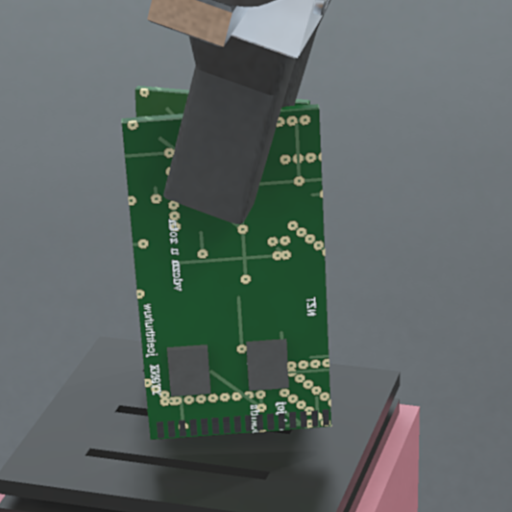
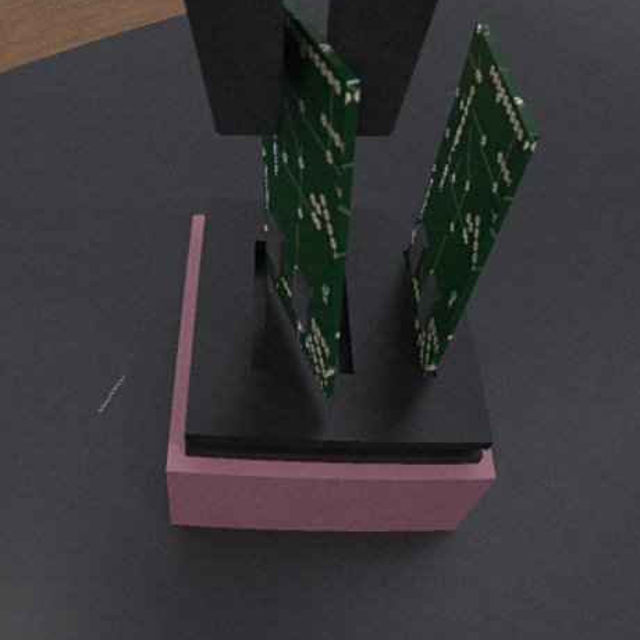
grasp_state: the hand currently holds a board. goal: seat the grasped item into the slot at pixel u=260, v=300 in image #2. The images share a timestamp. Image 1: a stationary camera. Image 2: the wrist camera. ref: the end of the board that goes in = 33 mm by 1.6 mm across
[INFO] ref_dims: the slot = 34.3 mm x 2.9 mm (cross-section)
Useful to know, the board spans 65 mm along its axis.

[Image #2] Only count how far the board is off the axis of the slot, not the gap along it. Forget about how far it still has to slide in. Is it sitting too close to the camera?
Yes
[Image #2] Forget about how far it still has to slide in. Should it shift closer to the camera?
No
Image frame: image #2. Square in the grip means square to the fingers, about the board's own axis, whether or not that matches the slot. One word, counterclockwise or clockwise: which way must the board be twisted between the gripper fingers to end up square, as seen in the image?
clockwise
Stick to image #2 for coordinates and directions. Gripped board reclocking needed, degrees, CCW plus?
-19°
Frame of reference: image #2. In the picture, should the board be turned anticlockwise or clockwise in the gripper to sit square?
clockwise
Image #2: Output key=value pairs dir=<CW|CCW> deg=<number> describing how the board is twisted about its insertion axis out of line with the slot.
dir=CCW deg=19
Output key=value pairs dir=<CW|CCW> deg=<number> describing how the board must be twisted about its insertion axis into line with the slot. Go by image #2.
dir=CW deg=19
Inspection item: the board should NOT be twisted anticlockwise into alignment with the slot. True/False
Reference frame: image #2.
True
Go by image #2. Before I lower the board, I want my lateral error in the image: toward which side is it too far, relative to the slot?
The right.
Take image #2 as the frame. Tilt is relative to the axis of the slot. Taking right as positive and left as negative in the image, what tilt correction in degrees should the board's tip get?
-6°
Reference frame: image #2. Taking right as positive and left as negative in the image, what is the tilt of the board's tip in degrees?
6°
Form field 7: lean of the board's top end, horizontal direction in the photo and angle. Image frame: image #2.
Left, 6°
